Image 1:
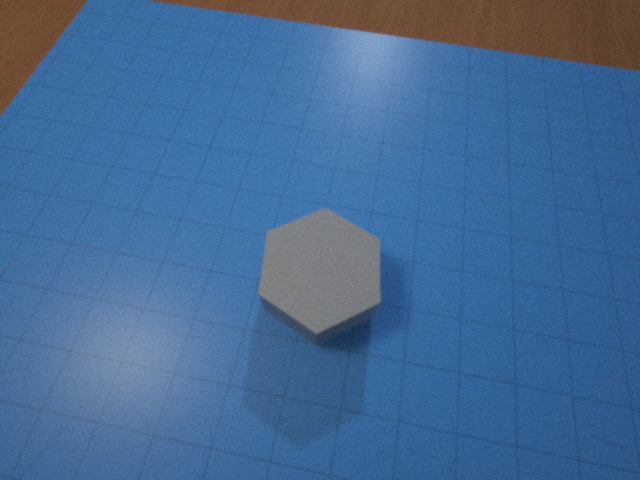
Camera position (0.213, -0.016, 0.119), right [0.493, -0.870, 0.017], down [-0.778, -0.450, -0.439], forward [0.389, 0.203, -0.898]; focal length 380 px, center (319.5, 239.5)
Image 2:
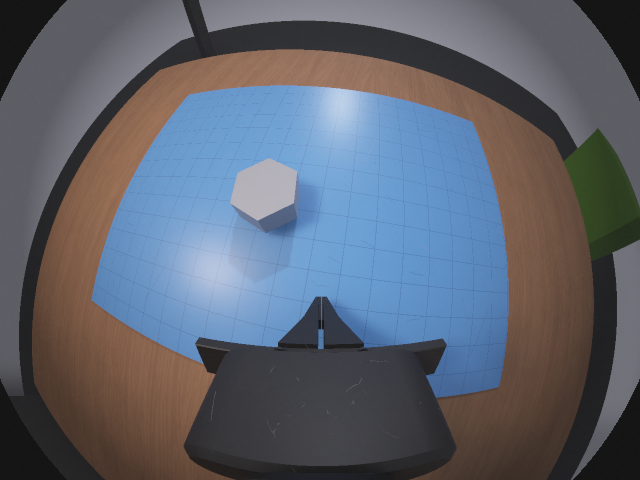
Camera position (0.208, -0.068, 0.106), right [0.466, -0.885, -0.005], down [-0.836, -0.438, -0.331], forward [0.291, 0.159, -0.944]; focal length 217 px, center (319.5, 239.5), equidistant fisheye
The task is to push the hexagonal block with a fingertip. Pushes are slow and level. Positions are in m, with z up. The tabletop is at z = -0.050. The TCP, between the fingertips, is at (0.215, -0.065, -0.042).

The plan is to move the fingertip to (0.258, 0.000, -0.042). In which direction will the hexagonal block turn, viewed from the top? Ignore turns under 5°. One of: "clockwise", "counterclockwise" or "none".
none
